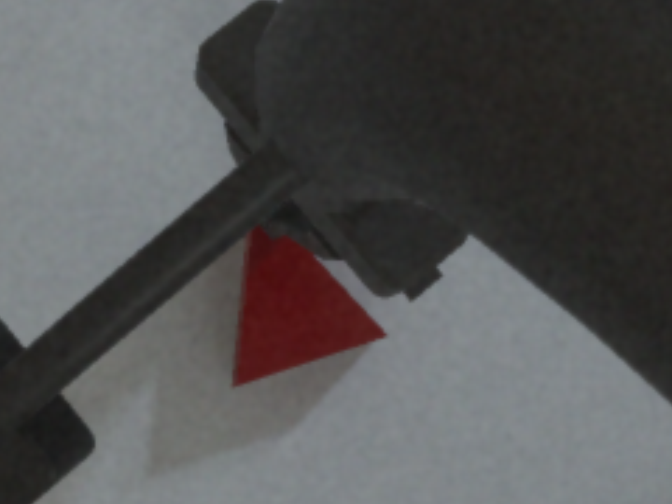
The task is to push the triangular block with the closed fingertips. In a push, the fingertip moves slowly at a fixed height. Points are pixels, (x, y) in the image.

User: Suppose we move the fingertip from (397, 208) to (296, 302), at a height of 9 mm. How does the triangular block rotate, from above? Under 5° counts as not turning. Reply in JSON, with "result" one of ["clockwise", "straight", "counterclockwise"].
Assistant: {"result": "straight"}
